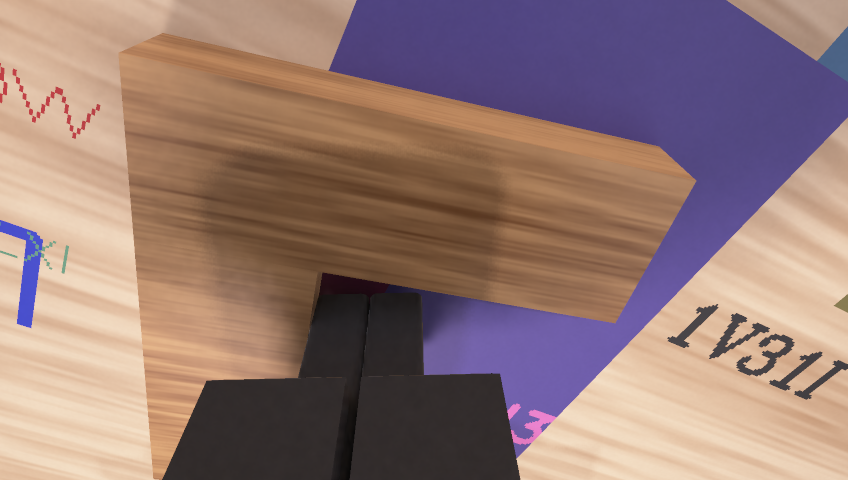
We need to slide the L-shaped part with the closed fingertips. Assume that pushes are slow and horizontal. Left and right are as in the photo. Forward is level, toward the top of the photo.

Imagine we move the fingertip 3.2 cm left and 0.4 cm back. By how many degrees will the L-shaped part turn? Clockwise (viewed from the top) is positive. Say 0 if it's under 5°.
12

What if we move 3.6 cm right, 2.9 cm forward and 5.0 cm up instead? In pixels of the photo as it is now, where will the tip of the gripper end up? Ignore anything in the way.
(703, 459)
